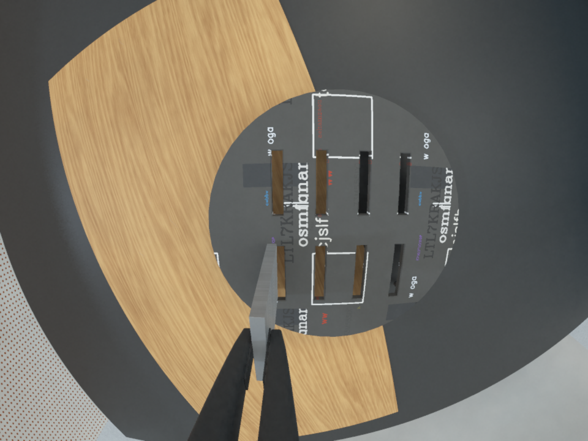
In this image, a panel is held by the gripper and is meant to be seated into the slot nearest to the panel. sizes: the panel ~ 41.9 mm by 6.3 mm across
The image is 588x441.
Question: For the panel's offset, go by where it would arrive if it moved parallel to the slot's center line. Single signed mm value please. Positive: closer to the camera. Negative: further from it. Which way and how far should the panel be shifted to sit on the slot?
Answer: -3

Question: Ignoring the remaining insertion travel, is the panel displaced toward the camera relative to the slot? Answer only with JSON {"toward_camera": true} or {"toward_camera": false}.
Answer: {"toward_camera": true}

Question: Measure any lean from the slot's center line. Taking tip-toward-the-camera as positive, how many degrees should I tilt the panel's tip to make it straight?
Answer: -3.5 degrees

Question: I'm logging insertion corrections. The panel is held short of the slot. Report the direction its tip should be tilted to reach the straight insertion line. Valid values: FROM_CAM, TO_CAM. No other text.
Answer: FROM_CAM

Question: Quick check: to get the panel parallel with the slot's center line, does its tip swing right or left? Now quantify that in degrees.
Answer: 0.8° right

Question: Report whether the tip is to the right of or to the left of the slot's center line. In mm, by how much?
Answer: 5 mm left
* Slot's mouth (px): (279, 274)
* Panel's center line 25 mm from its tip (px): (269, 290)
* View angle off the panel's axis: 28.8°
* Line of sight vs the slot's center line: 25.8°
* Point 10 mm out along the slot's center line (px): (278, 281)
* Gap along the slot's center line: 4 mm
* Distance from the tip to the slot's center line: 6 mm
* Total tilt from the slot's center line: 3.6°
